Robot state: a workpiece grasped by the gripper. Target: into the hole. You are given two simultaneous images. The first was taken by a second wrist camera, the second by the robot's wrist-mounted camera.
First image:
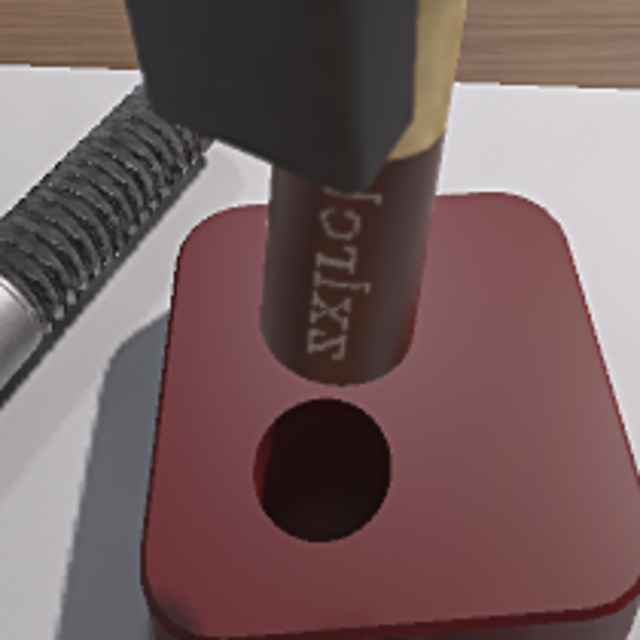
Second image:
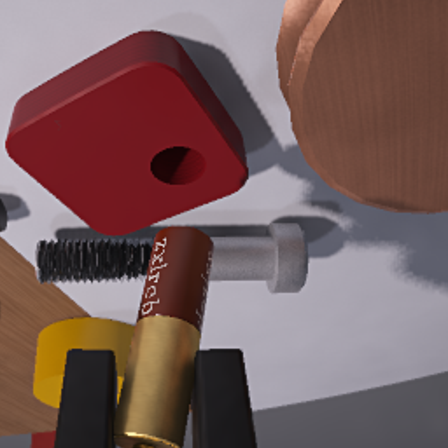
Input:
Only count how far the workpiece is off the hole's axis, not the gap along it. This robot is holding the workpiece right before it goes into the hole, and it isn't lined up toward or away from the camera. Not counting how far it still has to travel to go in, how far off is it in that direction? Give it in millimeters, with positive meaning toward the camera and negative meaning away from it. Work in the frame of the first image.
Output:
+2 mm

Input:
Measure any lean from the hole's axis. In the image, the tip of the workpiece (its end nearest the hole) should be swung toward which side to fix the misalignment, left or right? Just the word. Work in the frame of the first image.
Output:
right

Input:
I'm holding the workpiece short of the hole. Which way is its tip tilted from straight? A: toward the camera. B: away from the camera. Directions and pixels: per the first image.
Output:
A

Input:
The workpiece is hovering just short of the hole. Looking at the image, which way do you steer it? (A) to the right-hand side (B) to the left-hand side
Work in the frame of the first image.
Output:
B

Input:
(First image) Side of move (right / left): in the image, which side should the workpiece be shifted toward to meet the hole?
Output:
Left

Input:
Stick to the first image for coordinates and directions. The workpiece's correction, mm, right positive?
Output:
-2 mm
